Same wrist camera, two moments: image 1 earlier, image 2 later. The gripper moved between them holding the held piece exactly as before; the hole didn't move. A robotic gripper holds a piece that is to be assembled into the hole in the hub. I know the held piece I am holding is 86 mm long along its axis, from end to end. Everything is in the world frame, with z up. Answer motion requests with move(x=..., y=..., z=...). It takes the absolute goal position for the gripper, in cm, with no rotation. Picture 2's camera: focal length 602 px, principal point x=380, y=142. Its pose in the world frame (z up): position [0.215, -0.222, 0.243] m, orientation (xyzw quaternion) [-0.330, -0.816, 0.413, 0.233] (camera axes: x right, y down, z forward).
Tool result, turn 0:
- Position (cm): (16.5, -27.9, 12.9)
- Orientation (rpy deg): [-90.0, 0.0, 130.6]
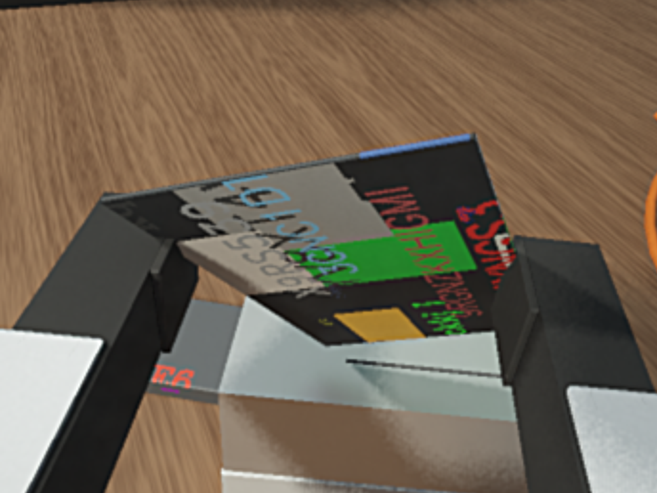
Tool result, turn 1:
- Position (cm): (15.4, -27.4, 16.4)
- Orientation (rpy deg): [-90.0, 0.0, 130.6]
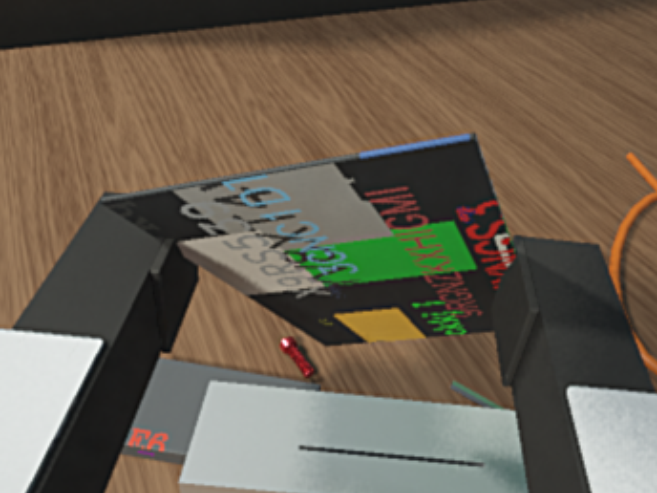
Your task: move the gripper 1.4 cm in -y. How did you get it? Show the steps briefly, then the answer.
Now at (15.4, -27.4, 16.4)
Move by (0.0, -1.4, 0.0)
x: 15.4 + 0.0 = 15.4
y: -27.4 - 1.4 = -28.8
z: 16.4 + 0.0 = 16.4
Answer: move(x=15.4, y=-28.8, z=16.4)
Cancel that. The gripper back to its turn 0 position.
move(x=16.5, y=-27.9, z=12.9)
